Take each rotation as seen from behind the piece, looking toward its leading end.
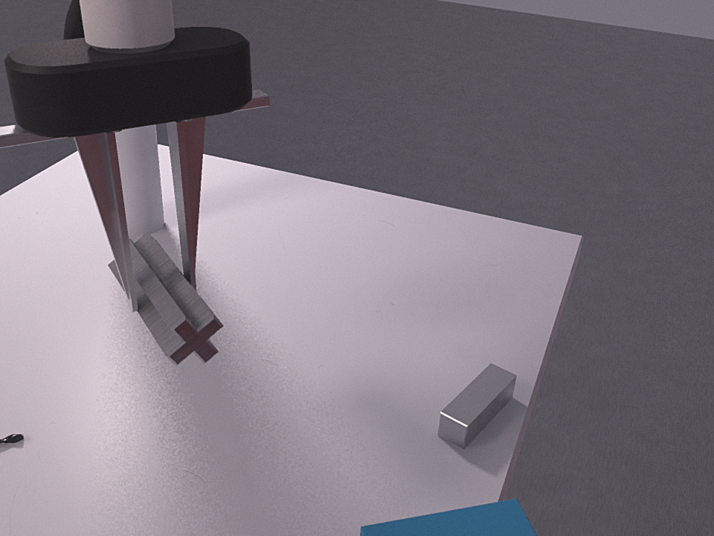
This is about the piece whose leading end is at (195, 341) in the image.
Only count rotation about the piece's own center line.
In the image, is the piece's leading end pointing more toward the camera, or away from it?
toward
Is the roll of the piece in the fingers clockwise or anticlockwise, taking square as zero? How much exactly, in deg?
31° clockwise
